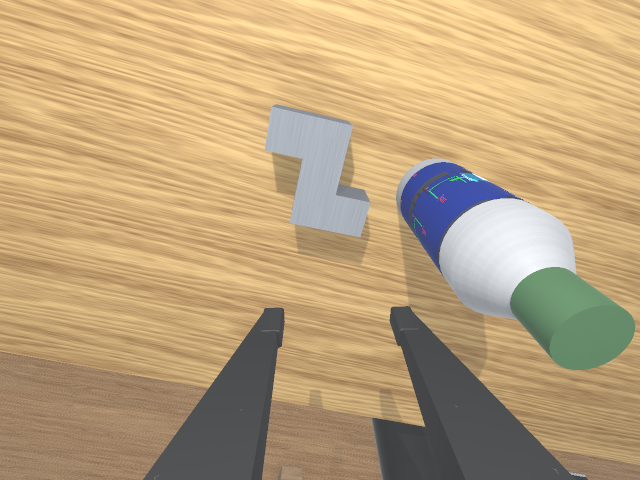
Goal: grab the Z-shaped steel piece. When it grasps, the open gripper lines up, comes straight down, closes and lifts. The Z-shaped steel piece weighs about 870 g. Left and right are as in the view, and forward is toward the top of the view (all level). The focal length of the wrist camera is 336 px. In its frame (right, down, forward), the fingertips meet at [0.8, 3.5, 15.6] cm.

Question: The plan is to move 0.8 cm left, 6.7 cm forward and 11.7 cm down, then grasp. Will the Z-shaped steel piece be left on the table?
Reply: Yes
